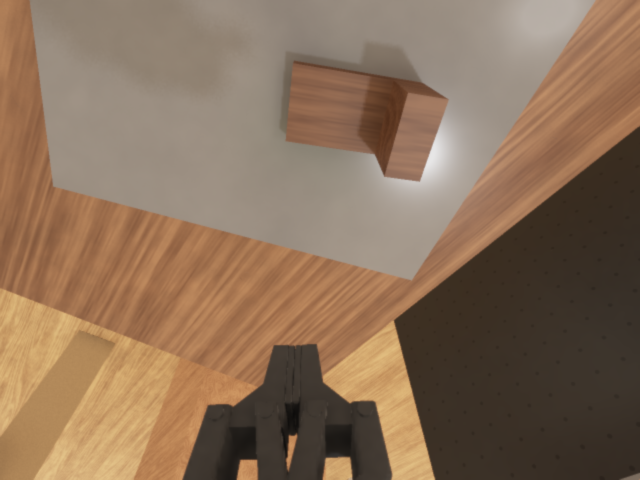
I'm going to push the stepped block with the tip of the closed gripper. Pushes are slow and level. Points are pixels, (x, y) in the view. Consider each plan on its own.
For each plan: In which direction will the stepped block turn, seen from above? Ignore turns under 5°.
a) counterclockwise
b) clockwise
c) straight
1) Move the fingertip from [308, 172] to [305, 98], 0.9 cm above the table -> b
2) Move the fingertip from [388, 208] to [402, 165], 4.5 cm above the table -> a
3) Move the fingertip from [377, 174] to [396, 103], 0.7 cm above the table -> a
